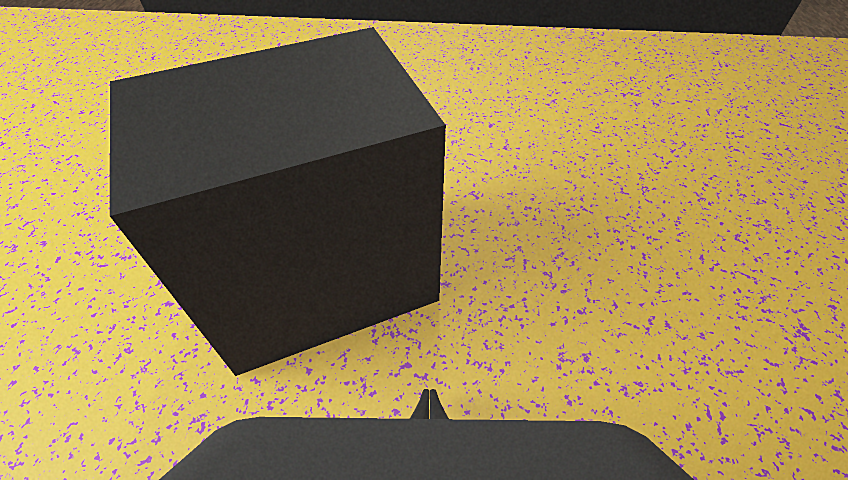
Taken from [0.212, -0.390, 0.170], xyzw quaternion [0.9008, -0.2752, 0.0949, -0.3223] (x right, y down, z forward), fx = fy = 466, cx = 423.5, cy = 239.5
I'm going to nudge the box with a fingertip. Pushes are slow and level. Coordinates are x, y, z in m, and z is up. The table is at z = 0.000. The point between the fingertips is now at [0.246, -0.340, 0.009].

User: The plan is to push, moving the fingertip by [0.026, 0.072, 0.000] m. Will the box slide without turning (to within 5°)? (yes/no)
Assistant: no

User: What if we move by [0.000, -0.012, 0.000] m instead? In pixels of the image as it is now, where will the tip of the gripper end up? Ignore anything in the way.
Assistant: [448, 424]

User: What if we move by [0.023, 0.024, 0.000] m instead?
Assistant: [443, 314]

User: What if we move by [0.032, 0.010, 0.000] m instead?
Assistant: [483, 330]
